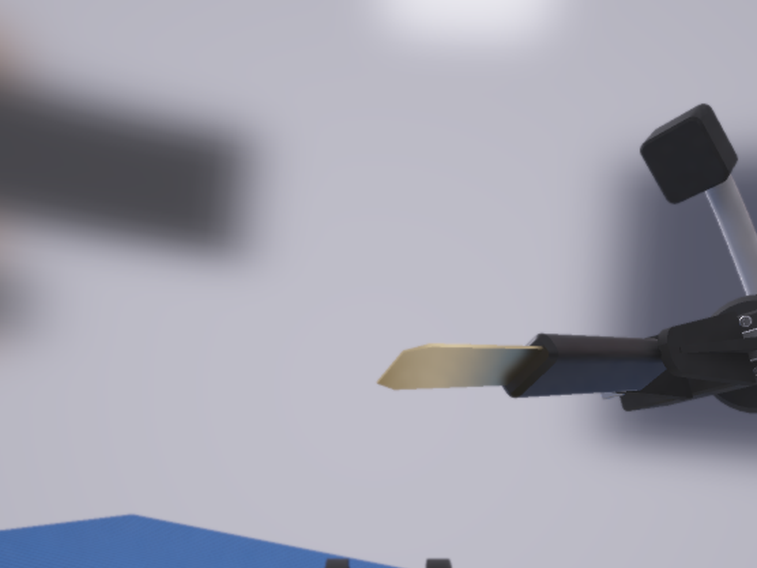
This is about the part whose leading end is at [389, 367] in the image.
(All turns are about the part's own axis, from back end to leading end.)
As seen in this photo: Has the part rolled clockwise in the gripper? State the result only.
No
